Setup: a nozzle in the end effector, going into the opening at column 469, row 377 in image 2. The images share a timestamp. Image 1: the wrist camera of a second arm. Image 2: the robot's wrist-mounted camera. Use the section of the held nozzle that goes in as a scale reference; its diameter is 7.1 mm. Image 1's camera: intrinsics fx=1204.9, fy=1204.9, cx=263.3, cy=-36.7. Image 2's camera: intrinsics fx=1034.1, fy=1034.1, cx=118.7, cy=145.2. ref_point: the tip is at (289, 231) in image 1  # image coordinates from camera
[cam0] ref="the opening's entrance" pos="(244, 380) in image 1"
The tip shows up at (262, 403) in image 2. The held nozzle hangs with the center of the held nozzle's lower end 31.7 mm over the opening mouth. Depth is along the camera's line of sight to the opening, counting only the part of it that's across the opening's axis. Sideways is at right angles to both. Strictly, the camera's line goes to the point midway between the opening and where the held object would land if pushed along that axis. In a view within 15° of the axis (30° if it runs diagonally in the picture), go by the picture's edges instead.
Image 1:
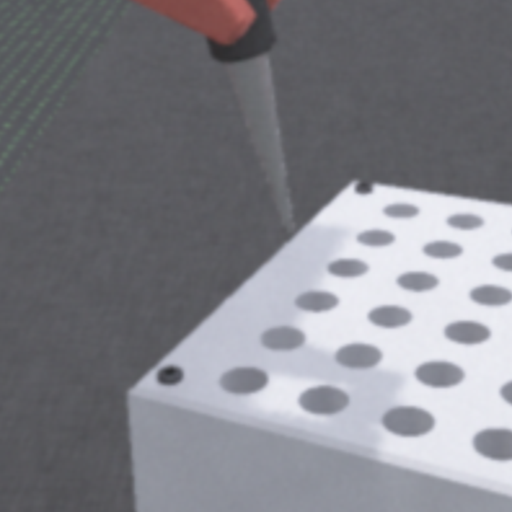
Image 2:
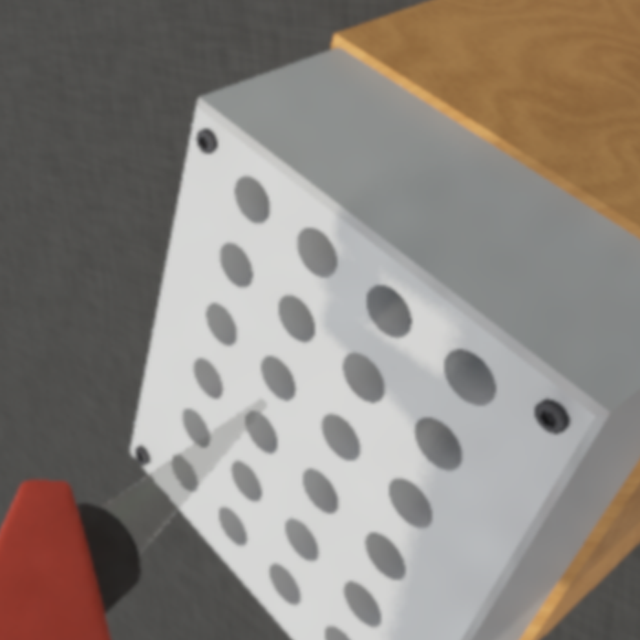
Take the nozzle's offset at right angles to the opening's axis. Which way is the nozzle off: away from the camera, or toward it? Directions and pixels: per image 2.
away
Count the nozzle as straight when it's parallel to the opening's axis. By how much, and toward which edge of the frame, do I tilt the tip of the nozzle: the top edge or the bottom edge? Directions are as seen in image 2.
8° toward the bottom edge
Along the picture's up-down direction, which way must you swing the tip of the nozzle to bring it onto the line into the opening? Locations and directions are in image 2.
Downward
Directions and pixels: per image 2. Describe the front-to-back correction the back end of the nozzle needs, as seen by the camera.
Leaning away from the camera
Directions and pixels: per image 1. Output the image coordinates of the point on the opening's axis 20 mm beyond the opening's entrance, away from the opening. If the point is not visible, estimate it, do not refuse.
(238, 276)
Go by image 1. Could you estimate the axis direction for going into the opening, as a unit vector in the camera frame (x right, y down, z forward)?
[0.04, 0.98, 0.22]
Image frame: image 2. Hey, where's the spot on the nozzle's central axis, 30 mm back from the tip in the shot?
(115, 535)
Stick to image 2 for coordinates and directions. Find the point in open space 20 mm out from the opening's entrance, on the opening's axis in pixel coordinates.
(379, 438)
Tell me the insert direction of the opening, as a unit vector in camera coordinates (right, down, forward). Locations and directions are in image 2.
[0.79, -0.29, 0.54]
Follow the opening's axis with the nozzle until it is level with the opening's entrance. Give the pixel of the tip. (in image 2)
(412, 313)
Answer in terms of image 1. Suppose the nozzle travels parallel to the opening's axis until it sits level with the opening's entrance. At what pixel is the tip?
(296, 404)
